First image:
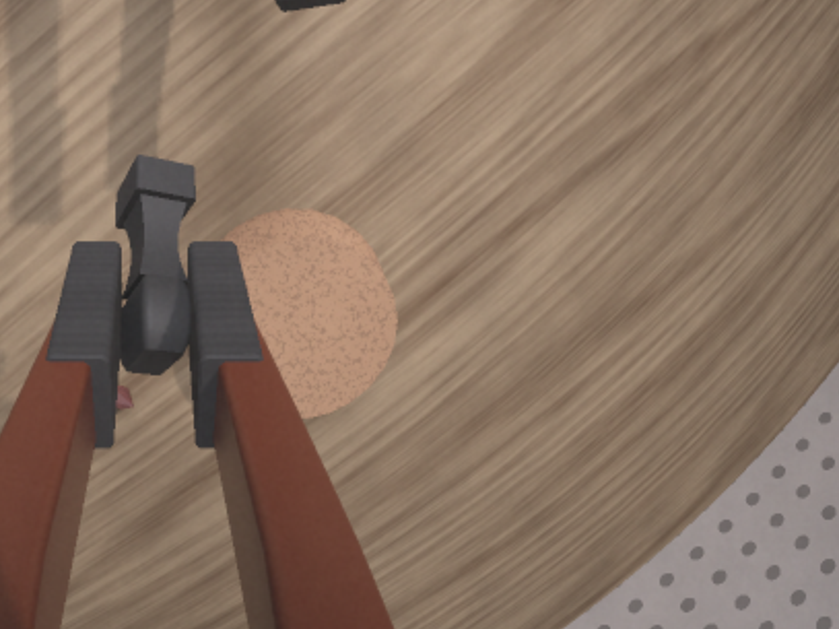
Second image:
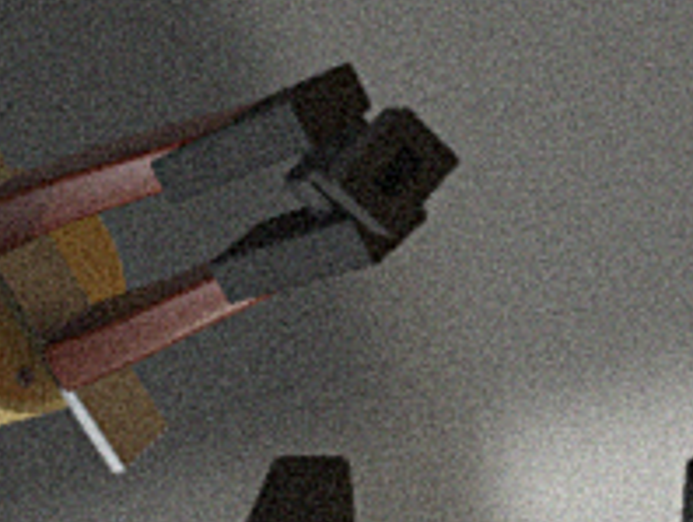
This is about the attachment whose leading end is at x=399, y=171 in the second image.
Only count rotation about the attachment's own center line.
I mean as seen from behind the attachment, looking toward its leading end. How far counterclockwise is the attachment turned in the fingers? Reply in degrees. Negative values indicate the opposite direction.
-19
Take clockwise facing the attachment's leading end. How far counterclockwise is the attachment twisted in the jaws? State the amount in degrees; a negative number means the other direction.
+19
